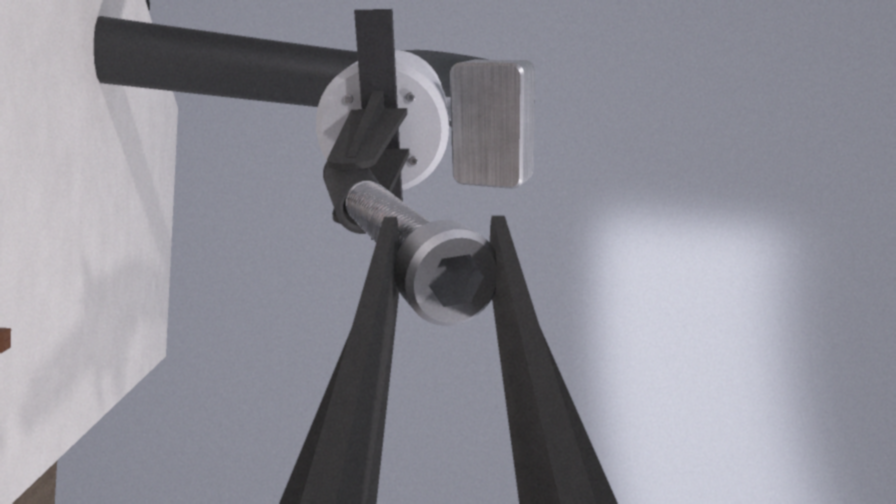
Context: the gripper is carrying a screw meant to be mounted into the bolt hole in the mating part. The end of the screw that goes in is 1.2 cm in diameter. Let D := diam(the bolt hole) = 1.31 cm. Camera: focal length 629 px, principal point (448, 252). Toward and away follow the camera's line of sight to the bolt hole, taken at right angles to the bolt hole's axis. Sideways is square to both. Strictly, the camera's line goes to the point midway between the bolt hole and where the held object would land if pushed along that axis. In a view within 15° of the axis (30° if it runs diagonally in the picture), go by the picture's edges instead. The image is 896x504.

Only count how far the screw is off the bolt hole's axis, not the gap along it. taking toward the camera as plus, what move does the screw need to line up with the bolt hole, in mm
-12.3 mm
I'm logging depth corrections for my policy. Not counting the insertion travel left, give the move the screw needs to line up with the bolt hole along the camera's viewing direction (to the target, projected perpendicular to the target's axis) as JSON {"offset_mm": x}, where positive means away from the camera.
{"offset_mm": 12.3}
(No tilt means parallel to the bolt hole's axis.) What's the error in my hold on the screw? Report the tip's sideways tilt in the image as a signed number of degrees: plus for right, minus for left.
-6°
